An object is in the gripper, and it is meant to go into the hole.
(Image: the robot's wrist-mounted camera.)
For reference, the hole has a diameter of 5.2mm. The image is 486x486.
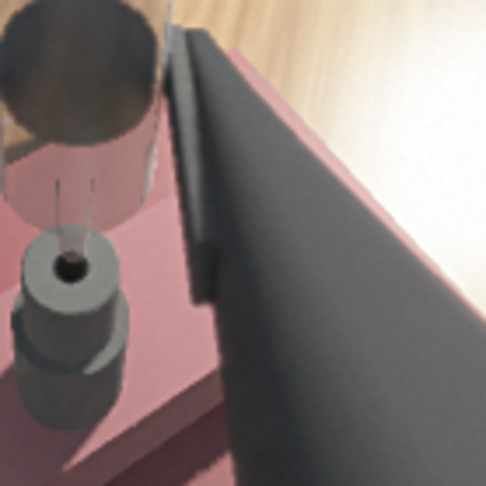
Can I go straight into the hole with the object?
Not yet. Swing the object's back end 3° towards the camera, pivoting on its lower end. Move the object 3 mm away from the camera. Then push it straight in.
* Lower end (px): (73, 249)
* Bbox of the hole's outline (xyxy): [52, 250, 88, 284]
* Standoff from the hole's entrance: 12 mm
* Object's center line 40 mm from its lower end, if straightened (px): (75, 63)
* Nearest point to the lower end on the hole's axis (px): (71, 225)
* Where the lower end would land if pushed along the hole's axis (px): (72, 290)
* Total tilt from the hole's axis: 3°
